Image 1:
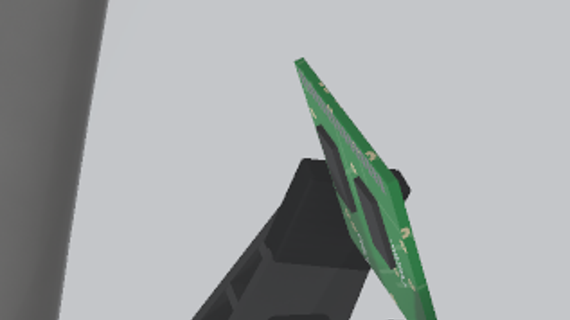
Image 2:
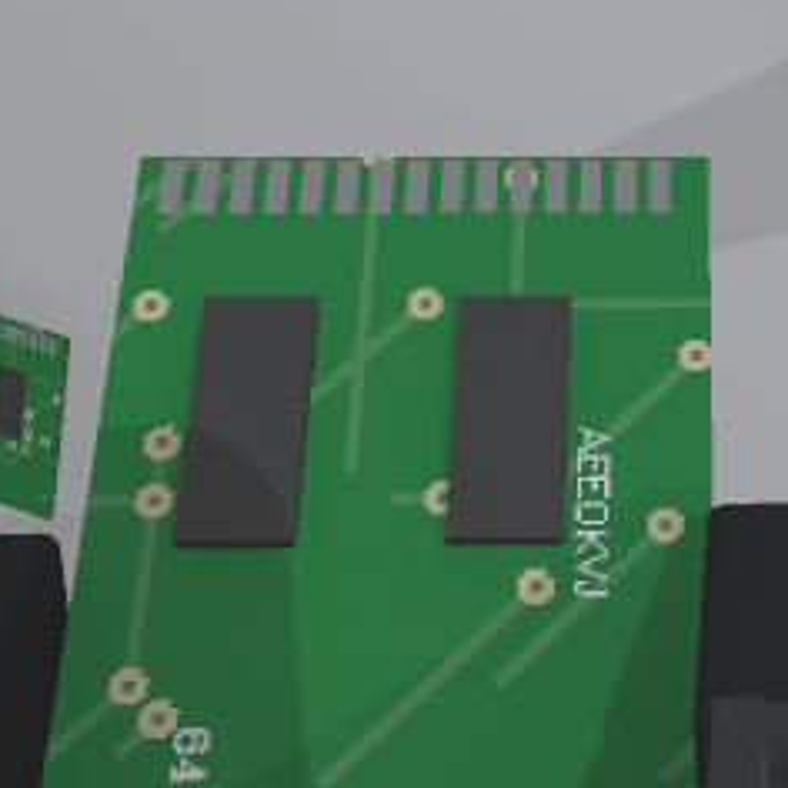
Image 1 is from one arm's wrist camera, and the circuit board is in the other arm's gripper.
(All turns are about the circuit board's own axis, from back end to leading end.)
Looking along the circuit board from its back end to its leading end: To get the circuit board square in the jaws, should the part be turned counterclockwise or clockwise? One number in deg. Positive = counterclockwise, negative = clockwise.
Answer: +5
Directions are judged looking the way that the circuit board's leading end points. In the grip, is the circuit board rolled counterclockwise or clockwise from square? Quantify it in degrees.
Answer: 5° clockwise
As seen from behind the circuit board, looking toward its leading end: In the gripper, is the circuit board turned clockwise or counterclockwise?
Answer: clockwise
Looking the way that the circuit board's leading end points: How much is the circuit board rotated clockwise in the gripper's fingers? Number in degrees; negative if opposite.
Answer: +5
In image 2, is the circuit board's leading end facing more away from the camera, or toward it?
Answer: away
